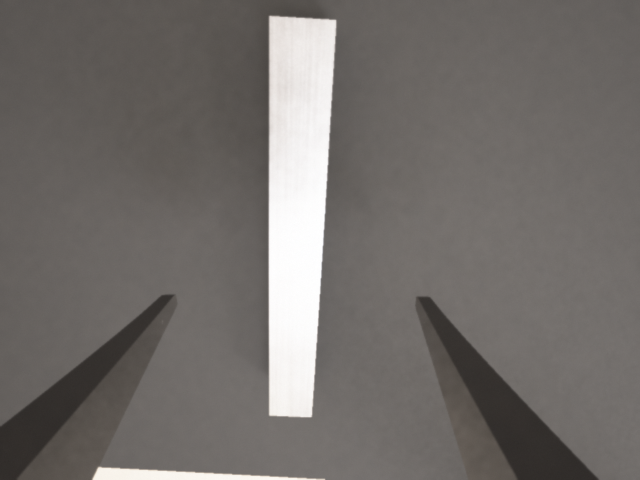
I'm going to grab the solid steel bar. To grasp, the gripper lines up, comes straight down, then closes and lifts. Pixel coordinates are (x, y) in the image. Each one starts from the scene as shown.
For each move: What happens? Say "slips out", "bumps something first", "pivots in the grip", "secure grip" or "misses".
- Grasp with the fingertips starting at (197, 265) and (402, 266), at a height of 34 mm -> misses
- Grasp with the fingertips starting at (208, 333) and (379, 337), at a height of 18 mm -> pivots in the grip
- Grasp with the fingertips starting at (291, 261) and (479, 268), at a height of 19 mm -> bumps something first
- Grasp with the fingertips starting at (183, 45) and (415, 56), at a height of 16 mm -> pivots in the grip
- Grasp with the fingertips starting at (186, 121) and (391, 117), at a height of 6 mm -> pivots in the grip
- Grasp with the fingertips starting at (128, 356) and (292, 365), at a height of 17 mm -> bumps something first
